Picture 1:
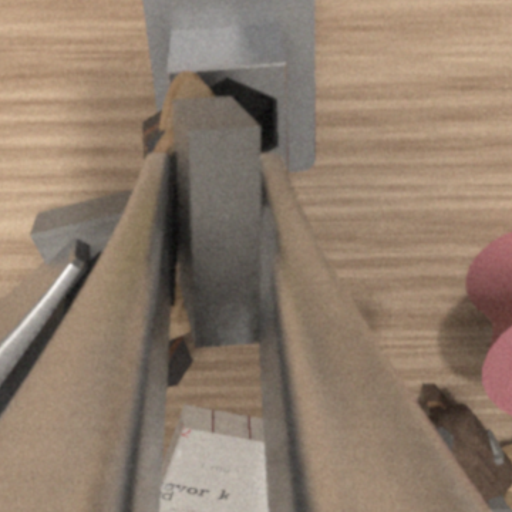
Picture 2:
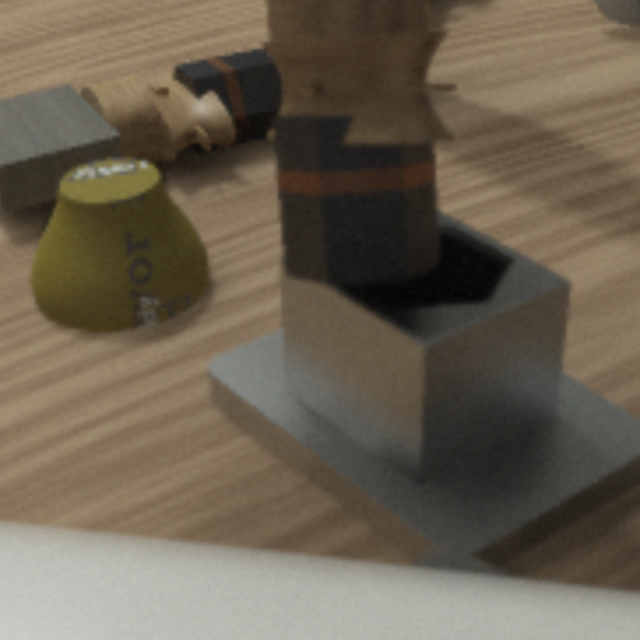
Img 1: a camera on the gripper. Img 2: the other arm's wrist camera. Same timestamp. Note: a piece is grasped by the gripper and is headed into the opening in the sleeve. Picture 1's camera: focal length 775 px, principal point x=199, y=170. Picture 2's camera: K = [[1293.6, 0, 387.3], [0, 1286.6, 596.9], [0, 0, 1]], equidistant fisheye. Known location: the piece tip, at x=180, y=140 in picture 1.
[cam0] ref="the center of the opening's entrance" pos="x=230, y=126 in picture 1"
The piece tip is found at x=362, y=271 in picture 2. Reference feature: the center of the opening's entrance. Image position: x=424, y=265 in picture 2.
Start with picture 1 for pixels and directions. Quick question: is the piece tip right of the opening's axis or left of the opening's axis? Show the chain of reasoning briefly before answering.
Tip at x=180, y=140, opening at x=230, y=126
Gap along the axis ≈ 3.2 mm
Pushed straight in, it lands at x=181, y=132
Its miss has a component of 48.9 px left
Scale that way ≈ 4.76 px/mm
Offset = 48.9 / 4.76 = 10.3 mm
Answer: Left

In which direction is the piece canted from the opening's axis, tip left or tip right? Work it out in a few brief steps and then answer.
Tip at x=180, y=140
50 mm back along its center line: x=215, y=217
If it were straight, that would be at x=169, y=309
The difference has a component of 45.5 px right
At about 6.69 px/mm, that's 45.5 / 6.69 = 6.8 mm
Its back end leans asin(6.8 / 50) = 8° that way, so its tip points left
Answer: Left

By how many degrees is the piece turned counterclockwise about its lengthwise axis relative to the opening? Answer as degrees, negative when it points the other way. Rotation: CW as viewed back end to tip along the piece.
-4

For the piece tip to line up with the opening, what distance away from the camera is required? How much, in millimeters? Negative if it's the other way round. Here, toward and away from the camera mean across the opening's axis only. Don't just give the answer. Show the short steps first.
Picture 1: tip at x=180, y=140, opening at x=230, y=126
Picture 2: tip at x=362, y=271, opening at x=424, y=265
Let g be the gap along the axis, d the offset away from picture 1's camera, and s the offset to the right in picture 1
s ≈ -10.3 mm
In picture 1 it looks 2.7 mm out along the axis: 0.5 g + 0.86 d + 0.05 s = 2.7
In picture 2 it looks -1.0 mm out along the axis: 0.87 g - 0.39 d + 0.3 s = -1.0
Solving: g = 3.2 mm, d = 1.9 mm
Answer: -1.9

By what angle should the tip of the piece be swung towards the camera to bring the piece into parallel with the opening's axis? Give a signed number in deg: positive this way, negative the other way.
18

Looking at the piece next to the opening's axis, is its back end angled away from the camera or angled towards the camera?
Towards
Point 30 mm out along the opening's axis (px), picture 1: x=233, y=211
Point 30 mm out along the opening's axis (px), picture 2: x=431, y=35
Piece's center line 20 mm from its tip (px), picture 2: x=352, y=101
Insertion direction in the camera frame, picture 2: [-0.01, 0.72, 0.70]
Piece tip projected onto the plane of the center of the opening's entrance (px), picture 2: x=362, y=295

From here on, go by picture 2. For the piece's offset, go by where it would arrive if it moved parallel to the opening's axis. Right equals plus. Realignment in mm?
7.3 mm

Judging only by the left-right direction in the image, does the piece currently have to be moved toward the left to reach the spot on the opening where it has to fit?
No

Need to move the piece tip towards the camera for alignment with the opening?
No
